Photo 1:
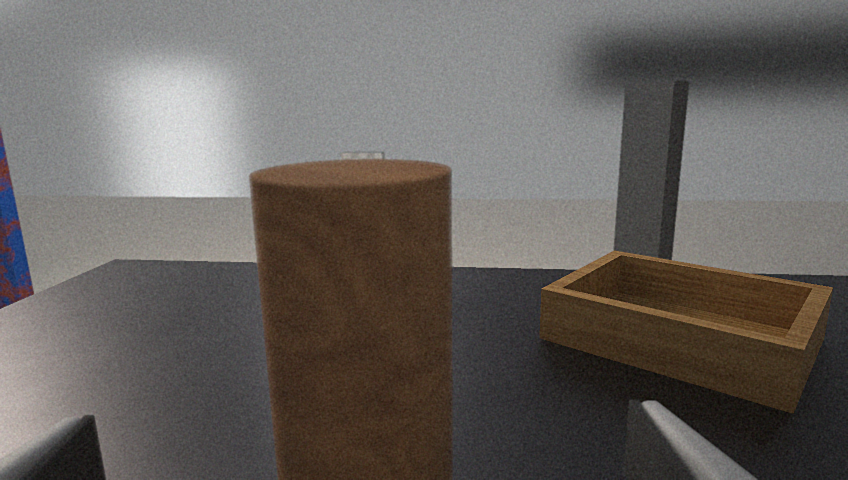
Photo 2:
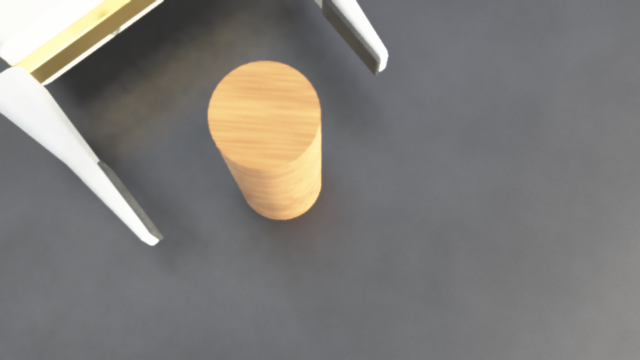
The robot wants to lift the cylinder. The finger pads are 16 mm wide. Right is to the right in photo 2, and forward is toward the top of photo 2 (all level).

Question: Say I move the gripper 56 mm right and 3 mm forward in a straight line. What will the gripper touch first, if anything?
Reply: The cylinder
